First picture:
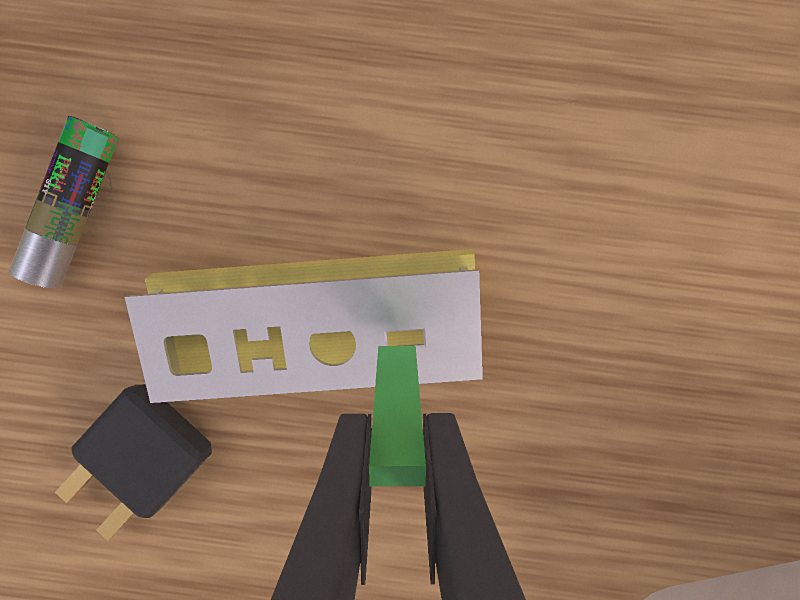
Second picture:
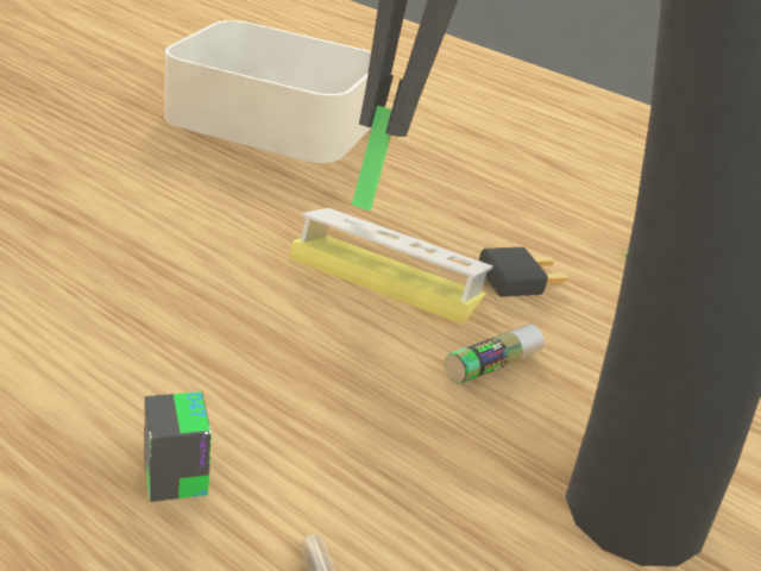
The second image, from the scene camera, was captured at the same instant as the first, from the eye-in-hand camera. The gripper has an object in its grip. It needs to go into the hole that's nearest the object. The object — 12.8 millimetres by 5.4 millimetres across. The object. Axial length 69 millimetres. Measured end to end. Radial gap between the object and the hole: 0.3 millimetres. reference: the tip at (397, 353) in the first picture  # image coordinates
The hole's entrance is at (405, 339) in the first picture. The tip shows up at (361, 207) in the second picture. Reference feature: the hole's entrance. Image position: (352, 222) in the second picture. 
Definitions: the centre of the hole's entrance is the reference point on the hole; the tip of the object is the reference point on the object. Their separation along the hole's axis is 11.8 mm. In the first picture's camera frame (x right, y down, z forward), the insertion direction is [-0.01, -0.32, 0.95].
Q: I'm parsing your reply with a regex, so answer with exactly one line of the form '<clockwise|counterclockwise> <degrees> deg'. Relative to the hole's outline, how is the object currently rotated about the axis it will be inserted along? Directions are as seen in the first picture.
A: clockwise 4 deg
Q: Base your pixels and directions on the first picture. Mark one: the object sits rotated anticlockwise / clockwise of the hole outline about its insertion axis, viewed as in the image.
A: clockwise
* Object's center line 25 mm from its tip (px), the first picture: (397, 387)
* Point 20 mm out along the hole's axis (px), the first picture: (406, 362)
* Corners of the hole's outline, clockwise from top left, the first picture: (386, 333), (423, 330), (424, 345), (387, 348)
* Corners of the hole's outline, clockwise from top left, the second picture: (342, 220), (346, 219), (363, 225), (359, 226)
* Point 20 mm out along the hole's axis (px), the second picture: (360, 194)
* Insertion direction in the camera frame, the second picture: [-0.26, 0.93, 0.26]
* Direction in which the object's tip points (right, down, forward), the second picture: [-0.26, 0.93, 0.26]
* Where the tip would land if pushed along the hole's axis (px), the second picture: (356, 224)
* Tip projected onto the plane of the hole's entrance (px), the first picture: (396, 339)
